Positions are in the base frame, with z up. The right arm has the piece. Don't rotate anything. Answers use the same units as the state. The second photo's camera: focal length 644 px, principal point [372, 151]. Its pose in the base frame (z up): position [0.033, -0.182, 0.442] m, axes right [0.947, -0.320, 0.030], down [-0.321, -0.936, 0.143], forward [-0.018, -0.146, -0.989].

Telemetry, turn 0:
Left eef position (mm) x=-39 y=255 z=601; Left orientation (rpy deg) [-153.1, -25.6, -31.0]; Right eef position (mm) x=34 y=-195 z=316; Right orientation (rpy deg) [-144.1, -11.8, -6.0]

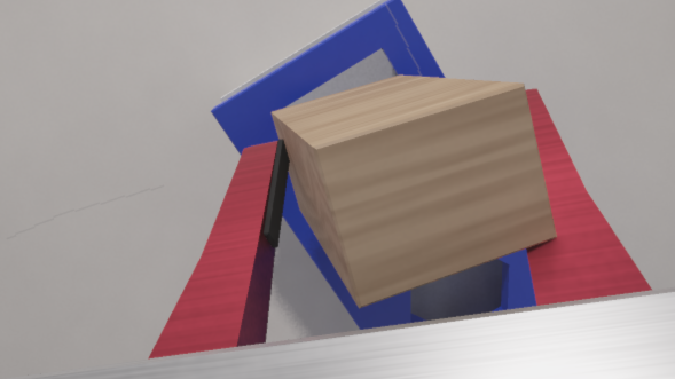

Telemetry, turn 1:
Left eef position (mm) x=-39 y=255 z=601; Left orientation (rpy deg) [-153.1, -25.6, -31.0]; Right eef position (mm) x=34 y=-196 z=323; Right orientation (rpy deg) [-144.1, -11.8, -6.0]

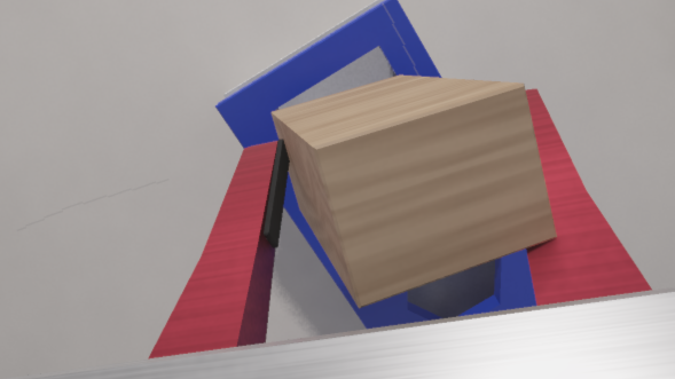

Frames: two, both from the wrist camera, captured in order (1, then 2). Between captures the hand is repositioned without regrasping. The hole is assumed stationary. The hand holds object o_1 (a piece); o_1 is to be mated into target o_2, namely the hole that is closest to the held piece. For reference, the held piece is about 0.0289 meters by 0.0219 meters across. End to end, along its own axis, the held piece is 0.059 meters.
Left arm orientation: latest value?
[-153.1, -25.6, -31.0]
